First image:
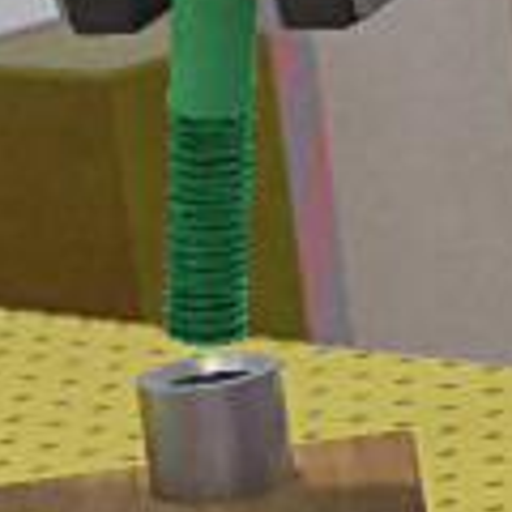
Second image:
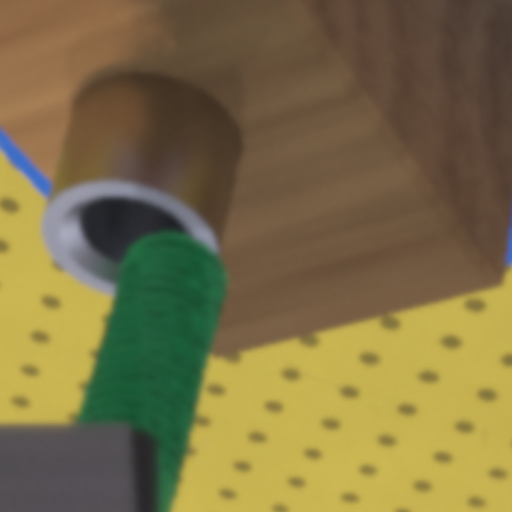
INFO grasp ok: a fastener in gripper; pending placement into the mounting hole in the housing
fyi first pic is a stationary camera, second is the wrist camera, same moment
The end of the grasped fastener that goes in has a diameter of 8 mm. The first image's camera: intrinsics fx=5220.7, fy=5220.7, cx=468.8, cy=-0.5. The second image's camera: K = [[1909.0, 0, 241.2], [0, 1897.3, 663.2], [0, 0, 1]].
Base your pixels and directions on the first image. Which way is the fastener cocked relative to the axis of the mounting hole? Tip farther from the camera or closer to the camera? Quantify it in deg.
farther, 7°
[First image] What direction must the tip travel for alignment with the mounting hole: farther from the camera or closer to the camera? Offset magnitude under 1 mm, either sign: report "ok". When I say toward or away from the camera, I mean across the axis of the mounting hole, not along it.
farther
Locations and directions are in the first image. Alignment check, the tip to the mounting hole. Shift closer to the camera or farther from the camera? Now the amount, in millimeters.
farther, 5.7 mm
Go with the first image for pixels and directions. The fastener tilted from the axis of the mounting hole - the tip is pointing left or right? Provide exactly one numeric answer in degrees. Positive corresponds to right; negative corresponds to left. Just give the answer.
-9
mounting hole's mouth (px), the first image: [207, 370]
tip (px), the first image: [204, 334]
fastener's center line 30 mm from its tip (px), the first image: [214, 22]
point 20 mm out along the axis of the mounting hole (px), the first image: [178, 162]
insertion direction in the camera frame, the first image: [0.13, 0.98, 0.17]
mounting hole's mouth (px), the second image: [129, 244]
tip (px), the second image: [176, 272]
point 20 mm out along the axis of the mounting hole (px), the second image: [76, 459]
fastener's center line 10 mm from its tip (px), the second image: [151, 363]
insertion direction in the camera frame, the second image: [0.16, -0.88, 0.45]
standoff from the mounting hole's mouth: 4.8 mm
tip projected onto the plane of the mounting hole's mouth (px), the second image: [188, 222]
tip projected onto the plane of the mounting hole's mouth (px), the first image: [211, 384]
